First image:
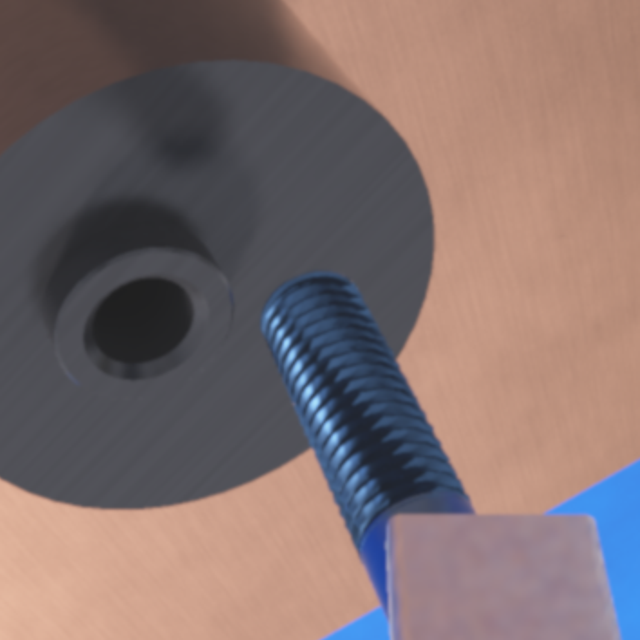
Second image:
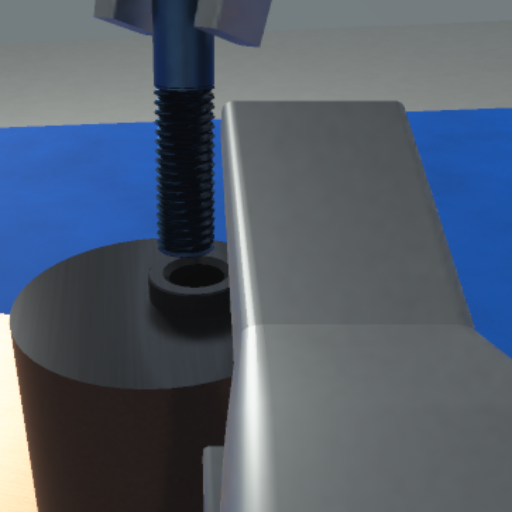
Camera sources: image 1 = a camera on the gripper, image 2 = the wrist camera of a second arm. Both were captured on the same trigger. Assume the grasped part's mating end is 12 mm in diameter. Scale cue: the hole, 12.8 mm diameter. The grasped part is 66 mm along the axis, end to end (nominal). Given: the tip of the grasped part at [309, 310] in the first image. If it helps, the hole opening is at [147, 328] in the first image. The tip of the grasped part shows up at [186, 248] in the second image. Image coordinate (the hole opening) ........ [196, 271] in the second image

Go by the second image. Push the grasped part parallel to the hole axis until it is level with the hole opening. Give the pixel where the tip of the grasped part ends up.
[189, 309]
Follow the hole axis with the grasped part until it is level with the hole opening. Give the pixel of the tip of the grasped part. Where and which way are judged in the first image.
[262, 238]
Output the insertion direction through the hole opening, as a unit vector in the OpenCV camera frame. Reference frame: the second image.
[0.05, 0.90, 0.43]
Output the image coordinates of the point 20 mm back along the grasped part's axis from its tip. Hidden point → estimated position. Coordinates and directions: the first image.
[369, 435]
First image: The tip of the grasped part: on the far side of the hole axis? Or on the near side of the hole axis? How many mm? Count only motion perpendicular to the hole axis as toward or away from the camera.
3.2 mm to the near side
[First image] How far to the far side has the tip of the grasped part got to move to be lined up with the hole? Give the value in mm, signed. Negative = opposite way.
3.2
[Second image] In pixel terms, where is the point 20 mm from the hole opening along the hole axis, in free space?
[193, 190]
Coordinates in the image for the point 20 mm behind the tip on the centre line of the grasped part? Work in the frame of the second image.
[184, 153]
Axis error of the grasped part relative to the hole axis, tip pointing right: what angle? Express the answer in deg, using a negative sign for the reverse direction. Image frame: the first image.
5
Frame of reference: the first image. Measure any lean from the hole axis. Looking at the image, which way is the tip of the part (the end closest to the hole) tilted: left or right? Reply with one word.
right
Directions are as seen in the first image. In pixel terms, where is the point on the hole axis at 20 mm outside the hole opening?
[202, 437]
